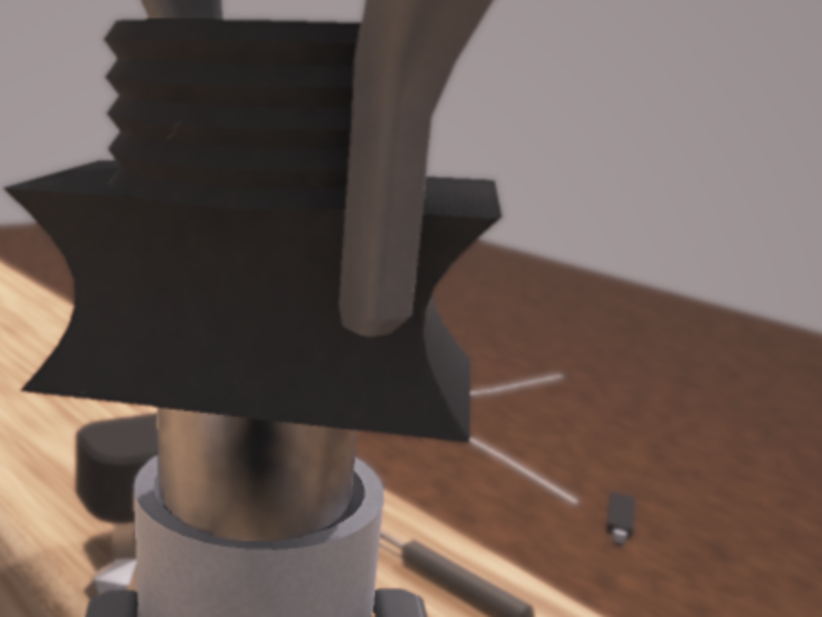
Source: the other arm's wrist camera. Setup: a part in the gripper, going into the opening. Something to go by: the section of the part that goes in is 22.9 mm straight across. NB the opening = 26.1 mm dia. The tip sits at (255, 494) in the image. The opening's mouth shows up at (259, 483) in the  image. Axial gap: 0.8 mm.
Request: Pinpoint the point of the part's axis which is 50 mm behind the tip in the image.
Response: (269, 30)
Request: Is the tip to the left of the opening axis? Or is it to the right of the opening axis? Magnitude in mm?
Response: Left, 0.4 mm
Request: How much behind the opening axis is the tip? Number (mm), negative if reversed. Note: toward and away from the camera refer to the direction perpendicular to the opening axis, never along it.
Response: -4.2
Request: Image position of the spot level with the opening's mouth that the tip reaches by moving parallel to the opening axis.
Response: (254, 499)
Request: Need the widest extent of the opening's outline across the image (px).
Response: 211 px
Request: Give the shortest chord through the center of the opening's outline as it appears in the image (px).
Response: 98 px
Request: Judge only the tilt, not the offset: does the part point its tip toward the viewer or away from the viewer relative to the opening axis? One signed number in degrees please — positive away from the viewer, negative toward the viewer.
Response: 0
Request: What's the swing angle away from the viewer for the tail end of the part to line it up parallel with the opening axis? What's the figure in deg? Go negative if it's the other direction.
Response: 0
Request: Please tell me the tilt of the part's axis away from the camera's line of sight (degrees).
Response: 62°
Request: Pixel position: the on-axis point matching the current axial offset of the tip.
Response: (259, 478)
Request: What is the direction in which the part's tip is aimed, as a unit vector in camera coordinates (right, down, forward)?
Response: [-0.02, 0.91, 0.41]
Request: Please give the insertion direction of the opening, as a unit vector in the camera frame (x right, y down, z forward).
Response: [-0.02, 0.91, 0.41]
